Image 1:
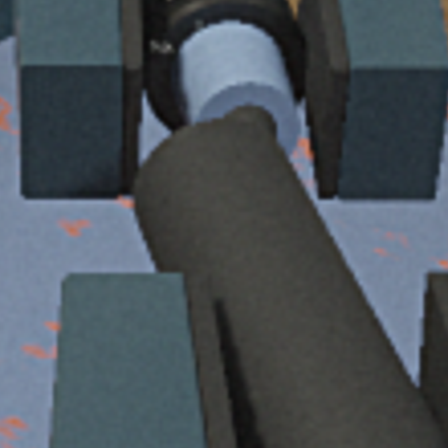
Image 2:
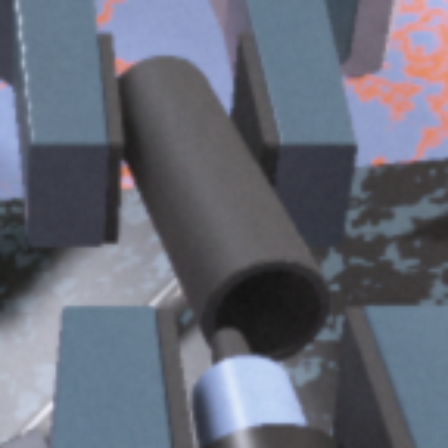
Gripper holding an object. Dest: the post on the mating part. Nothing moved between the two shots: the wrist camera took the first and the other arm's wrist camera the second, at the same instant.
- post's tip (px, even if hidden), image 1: (261, 173)
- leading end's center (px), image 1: (211, 189)
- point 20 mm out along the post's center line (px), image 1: (298, 281)
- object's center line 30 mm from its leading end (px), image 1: (303, 379)
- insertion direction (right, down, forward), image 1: [-0.08, -0.44, 0.89]
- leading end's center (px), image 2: (267, 315)
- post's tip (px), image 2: (226, 341)
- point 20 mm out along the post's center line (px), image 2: (198, 234)
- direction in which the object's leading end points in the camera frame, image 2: [0.19, 0.53, -0.83]
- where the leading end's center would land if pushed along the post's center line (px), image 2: (274, 335)
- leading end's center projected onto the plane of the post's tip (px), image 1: (206, 170)
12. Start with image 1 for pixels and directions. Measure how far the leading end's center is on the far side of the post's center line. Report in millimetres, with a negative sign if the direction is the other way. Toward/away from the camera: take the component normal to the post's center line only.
-2.0
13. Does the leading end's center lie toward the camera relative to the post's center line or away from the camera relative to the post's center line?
toward
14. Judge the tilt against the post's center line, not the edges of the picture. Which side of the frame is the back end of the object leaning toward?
Right
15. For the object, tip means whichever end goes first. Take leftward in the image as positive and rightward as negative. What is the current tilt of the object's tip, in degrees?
5°
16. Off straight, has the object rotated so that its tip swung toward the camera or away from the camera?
Toward the camera
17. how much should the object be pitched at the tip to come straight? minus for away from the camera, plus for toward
-5°
